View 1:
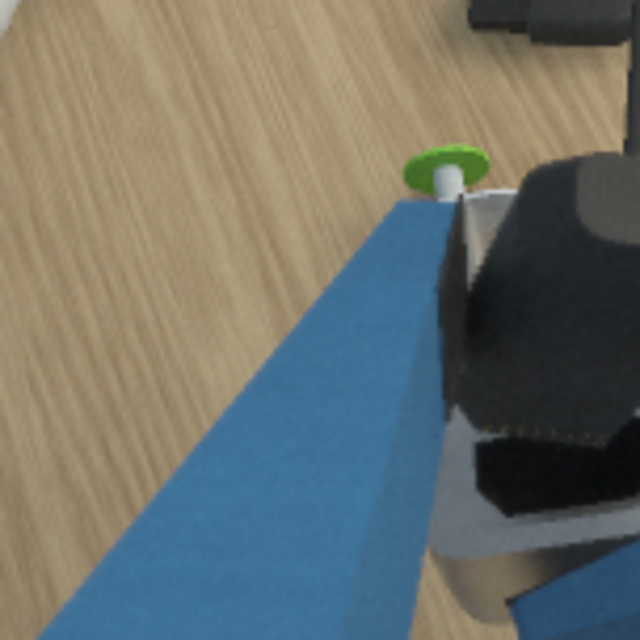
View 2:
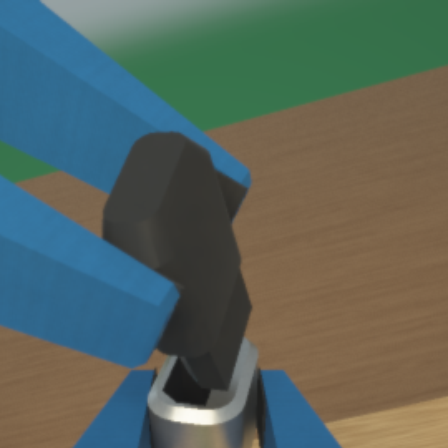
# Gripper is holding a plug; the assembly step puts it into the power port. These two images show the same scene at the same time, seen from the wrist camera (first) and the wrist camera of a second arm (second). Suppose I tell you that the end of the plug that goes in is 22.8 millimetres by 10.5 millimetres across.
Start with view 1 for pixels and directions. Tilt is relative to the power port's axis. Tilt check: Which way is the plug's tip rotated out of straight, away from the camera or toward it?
The tip is rotated 14° away from the camera.
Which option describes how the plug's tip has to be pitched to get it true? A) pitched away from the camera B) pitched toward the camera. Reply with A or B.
B
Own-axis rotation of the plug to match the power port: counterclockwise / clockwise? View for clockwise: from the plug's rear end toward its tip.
Counterclockwise
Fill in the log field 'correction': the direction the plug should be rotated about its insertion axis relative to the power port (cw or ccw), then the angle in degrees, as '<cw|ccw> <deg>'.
ccw 6
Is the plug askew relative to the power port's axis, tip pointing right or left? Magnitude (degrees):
Left, 22 degrees
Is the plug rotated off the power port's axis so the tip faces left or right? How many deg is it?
Left, 22 degrees
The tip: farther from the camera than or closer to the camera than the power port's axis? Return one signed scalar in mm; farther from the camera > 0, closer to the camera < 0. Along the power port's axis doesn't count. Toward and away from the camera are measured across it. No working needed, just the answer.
6.2
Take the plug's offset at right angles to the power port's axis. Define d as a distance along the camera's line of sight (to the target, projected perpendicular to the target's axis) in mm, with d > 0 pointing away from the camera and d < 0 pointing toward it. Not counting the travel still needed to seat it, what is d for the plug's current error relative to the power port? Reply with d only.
6.2
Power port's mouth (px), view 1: (567, 467)
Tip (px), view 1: (540, 401)
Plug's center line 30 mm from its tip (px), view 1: (615, 295)
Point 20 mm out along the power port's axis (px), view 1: (541, 390)
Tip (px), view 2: (219, 346)
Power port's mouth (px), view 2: (193, 372)
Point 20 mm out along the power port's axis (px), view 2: (189, 298)
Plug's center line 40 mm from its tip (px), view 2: (163, 218)
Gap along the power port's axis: 7.1 mm
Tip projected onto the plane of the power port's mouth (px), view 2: (219, 371)
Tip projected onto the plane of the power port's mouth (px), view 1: (549, 427)
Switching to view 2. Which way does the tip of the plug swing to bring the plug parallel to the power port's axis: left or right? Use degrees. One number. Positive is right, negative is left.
-14
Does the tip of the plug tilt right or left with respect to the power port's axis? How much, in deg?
Right, 14 degrees
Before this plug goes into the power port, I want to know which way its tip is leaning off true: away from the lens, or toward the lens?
Away from the lens
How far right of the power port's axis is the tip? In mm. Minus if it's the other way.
6.2
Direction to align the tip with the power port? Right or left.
Left
